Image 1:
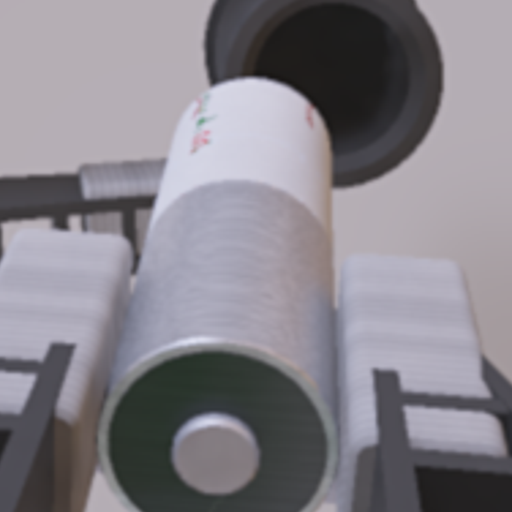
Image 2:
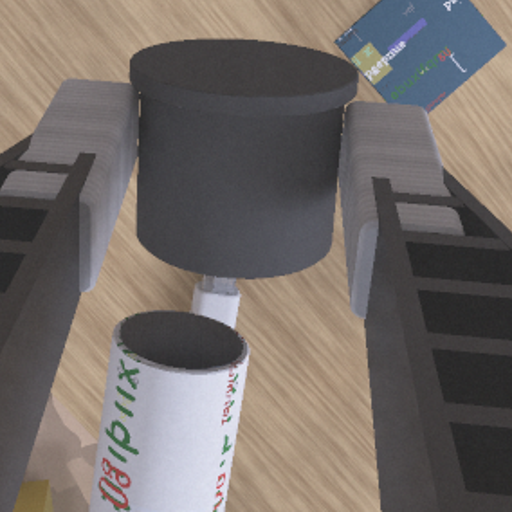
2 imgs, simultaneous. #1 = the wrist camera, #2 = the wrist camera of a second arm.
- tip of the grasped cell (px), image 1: (251,153)
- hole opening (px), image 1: (333,83)
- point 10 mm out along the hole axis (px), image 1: (342,101)
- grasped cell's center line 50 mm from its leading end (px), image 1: (227,355)
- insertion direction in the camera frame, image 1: [0.00, -0.29, 0.96]
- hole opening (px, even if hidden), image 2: (233,234)
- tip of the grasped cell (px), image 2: (181,337)
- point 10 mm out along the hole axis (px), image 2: (229,299)
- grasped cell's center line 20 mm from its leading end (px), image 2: (161,474)
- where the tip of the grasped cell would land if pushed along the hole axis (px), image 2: (185,265)
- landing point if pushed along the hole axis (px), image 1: (246,132)
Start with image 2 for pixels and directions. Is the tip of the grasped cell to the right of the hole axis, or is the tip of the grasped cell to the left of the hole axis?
left
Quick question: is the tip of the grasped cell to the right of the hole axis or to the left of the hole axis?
left
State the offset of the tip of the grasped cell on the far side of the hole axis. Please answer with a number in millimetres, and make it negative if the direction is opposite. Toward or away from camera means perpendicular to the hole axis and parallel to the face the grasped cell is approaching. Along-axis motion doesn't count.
-10
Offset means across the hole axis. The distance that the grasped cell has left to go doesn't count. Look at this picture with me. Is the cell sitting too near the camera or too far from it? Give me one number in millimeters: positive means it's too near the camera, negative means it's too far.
+10 mm
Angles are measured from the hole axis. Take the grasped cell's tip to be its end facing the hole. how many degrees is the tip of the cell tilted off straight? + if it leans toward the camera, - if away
-5°
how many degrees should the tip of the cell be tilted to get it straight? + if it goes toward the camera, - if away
+5°
